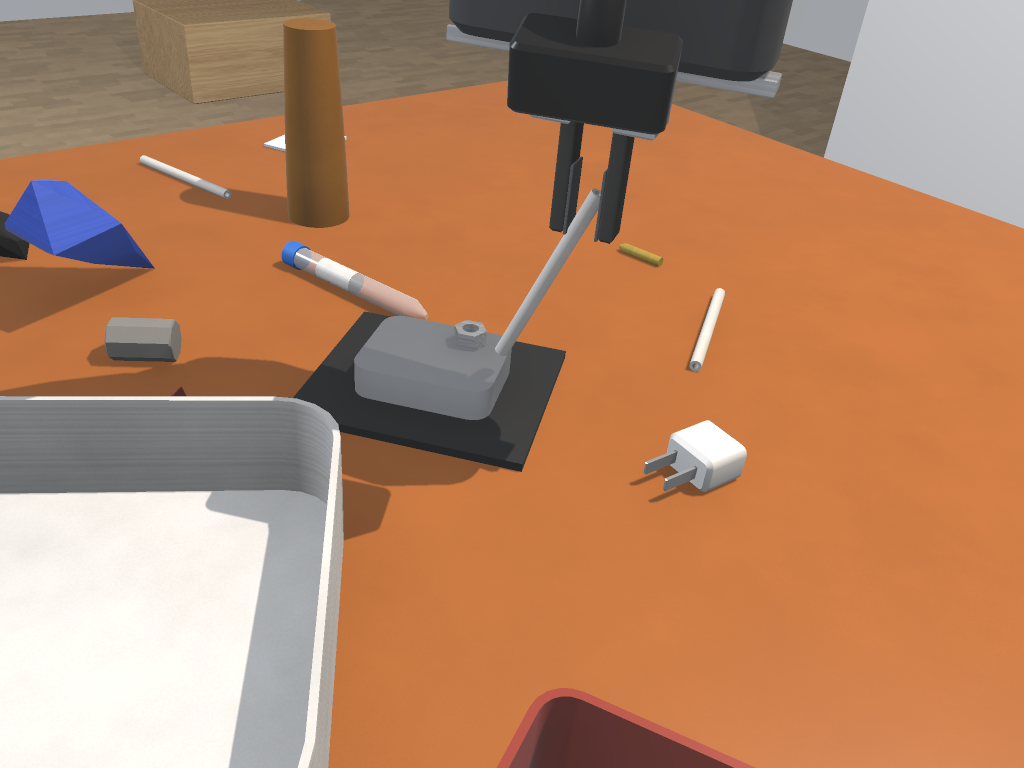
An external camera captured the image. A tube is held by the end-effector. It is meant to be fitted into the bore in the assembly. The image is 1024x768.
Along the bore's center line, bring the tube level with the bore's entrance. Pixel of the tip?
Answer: [500, 356]
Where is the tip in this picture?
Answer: [501, 351]
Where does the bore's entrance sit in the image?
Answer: [470, 328]
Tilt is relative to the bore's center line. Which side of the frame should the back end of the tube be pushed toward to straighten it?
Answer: Left
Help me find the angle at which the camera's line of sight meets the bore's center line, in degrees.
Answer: 60
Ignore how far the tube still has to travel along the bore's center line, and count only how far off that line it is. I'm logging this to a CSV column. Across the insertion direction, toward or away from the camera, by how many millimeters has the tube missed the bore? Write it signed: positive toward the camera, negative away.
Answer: 24.5
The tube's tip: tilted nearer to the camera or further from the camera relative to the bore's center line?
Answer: further
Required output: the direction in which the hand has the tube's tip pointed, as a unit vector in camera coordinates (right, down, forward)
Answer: [-0.43, 0.65, 0.62]
